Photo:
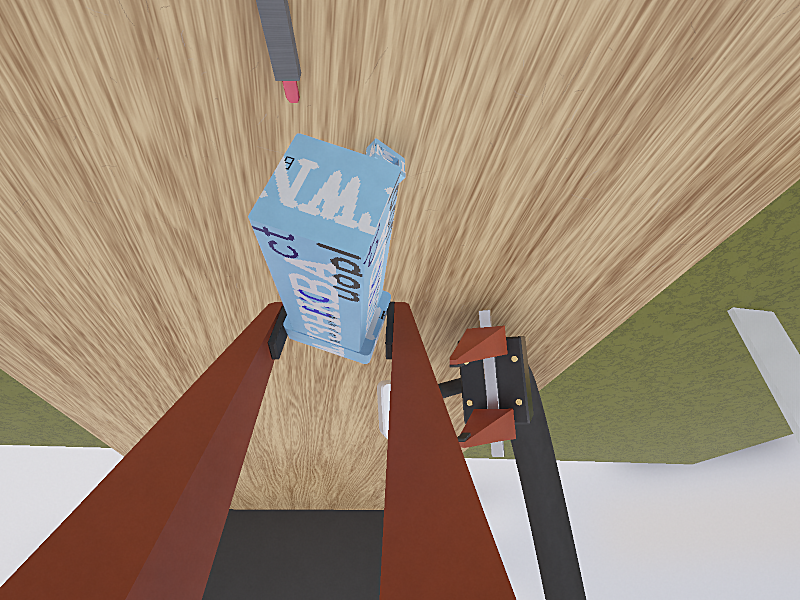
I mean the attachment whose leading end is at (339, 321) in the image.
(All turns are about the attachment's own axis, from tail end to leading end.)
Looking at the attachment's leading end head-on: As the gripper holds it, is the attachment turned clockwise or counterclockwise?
Counterclockwise
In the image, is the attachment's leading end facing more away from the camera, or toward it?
Away
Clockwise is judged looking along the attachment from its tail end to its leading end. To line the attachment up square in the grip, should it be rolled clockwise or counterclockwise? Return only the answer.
Counterclockwise
